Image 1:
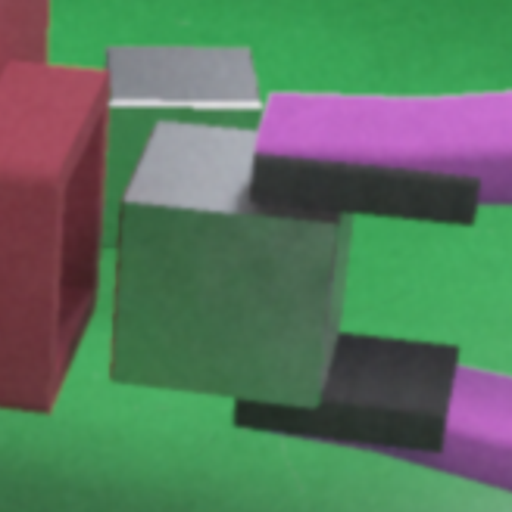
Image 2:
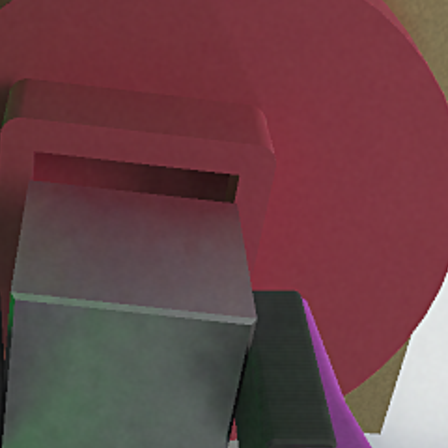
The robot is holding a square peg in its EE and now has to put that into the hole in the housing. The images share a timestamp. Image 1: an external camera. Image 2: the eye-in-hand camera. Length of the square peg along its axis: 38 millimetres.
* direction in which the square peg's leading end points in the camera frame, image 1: [-0.97, -0.15, 0.21]
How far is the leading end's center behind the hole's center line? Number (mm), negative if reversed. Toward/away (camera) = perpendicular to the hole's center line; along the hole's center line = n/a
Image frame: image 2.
-0.1
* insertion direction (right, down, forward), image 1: [-0.97, -0.15, 0.21]
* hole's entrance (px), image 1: (79, 241)
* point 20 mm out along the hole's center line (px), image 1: (186, 253)
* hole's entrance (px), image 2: (124, 253)
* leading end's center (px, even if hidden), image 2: (120, 279)
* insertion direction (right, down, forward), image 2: [0.01, -0.55, 0.83]
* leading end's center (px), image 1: (131, 250)
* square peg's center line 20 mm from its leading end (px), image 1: (239, 263)
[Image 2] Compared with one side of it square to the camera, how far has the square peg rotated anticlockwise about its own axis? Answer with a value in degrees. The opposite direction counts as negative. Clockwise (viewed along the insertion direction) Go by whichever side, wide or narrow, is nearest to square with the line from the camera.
-7
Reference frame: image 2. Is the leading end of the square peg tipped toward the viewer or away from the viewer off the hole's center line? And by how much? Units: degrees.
0°
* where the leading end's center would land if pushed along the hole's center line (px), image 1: (79, 244)
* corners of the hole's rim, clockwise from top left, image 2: (33, 151), (239, 175), (205, 345), (17, 325)
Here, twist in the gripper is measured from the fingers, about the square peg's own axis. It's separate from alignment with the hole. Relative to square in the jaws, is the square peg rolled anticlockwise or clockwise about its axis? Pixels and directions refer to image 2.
clockwise
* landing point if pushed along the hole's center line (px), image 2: (120, 253)
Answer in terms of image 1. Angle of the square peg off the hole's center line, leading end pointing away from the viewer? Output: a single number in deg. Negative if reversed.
0
